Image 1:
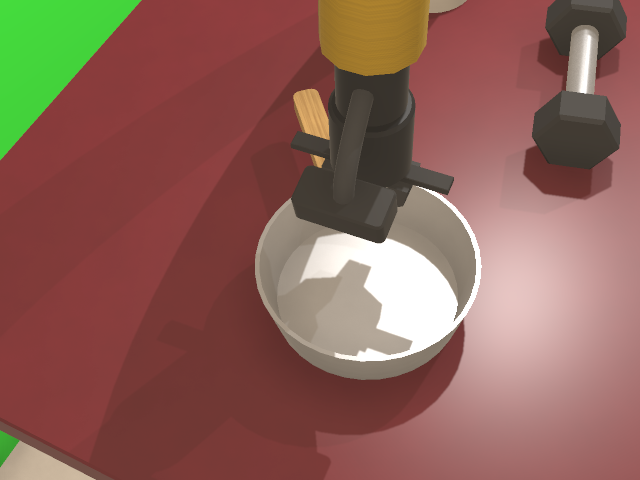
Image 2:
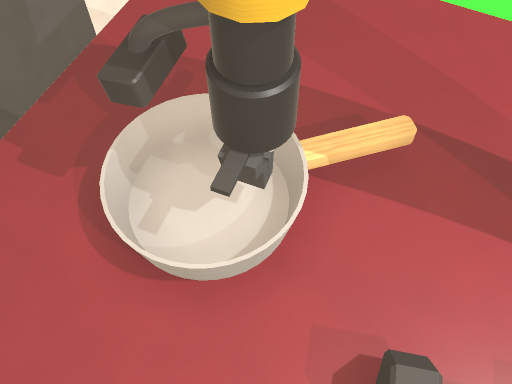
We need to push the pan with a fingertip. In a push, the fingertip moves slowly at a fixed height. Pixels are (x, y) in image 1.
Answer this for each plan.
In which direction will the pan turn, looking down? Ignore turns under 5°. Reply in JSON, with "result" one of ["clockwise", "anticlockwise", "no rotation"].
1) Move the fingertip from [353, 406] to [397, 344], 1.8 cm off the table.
{"result": "anticlockwise"}
